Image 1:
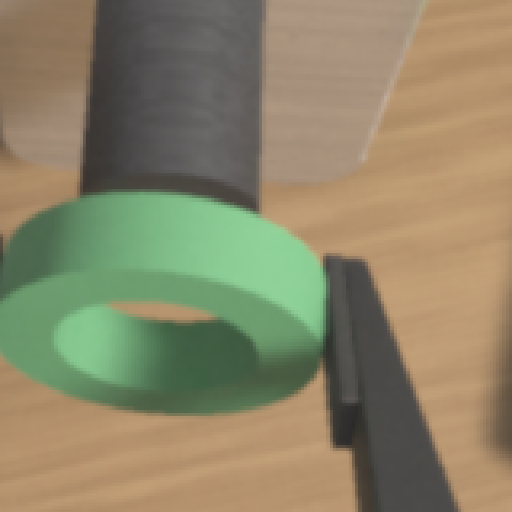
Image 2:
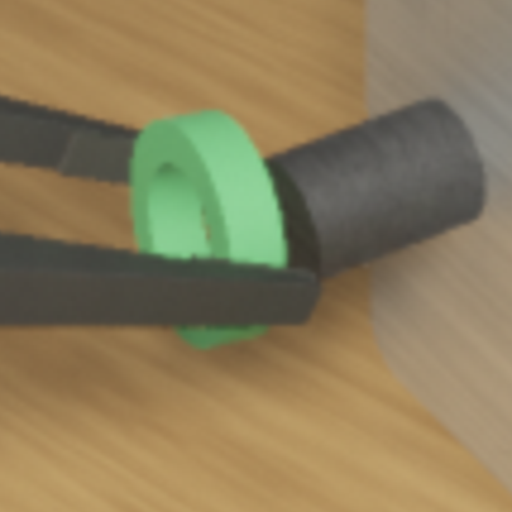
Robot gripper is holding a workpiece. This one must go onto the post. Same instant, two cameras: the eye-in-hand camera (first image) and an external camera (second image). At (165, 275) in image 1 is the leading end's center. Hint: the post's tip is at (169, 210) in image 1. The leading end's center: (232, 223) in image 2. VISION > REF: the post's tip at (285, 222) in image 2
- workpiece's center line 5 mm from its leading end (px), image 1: (160, 312)
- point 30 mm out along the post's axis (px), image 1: (155, 447)
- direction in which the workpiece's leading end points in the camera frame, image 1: [0.07, -0.81, 0.58]
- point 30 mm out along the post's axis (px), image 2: (129, 281)
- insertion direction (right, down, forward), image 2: [0.83, -0.35, 0.43]
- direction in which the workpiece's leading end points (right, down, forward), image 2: [0.85, -0.22, 0.47]
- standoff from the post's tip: 10.2 mm
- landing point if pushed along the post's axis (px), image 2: (284, 204)
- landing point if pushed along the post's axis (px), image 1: (169, 198)

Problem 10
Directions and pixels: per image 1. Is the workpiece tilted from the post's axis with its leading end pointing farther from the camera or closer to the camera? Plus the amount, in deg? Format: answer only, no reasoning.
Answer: 7° farther

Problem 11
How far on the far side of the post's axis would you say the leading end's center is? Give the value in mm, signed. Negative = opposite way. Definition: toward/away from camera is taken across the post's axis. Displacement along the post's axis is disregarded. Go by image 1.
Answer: -3.8

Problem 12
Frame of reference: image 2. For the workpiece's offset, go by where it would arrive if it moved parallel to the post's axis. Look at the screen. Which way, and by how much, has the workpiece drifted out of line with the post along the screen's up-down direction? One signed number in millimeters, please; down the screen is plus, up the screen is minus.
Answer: -3.0 mm

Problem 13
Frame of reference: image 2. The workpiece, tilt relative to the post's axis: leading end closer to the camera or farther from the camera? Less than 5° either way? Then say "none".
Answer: none

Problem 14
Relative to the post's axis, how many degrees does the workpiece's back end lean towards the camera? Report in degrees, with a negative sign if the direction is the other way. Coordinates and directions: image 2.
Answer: 2
